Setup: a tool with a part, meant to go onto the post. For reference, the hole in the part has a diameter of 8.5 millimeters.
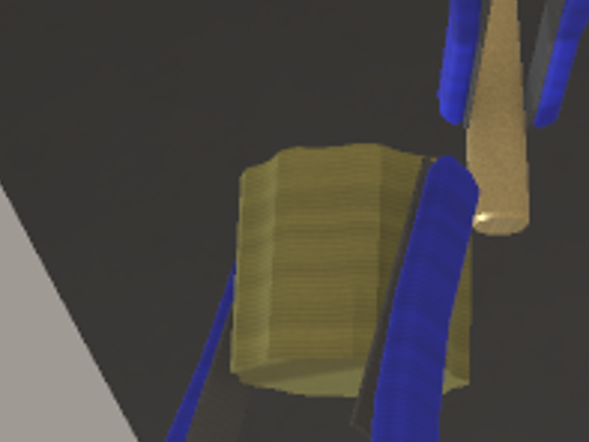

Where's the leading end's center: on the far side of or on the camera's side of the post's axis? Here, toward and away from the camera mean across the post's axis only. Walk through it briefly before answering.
Leading end at [356, 184], post at [499, 226]
Gap along the axis ≈ 3.3 mm
Pushed straight on, it lands at [356, 158]
Its miss has a component of 70.0 px towards the camera
Scale that way ≈ 2.86 px/mm
Offset = 70.0 / 2.86 = 24.5 mm
Answer: camera's side

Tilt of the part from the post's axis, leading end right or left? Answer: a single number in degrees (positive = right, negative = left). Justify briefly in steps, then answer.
Leading end at [356, 184]
20 mm back along its center line: [350, 357]
If it were straight, that would be at [356, 356]
The difference has a component of 6.8 px left
At about 9.19 px/mm, that's 6.8 / 9.19 = 0.7 mm
Its tail end leans asin(0.7 / 20) = 2° that way, so its leading end points right
Answer: 2
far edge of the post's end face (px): [498, 234]
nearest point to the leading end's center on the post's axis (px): [500, 249]
